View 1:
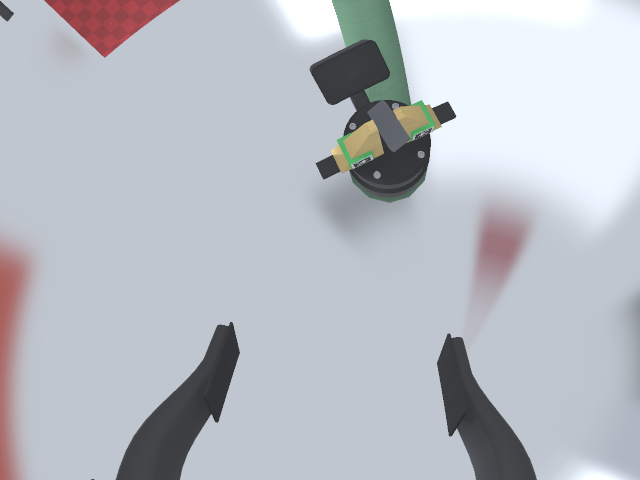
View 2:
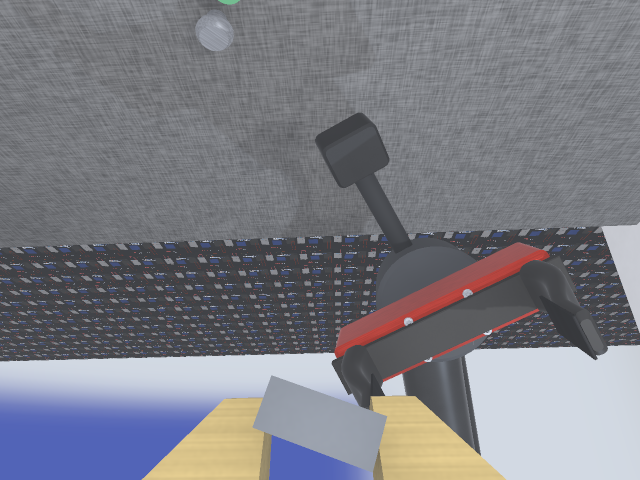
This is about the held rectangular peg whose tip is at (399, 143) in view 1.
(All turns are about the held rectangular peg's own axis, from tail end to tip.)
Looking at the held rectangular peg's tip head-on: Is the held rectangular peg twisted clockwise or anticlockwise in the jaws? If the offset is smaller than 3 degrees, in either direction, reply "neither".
anticlockwise

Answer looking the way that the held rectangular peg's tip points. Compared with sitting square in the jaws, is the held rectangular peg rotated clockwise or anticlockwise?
clockwise

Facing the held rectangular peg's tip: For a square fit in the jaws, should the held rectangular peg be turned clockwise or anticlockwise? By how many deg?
20 degrees clockwise
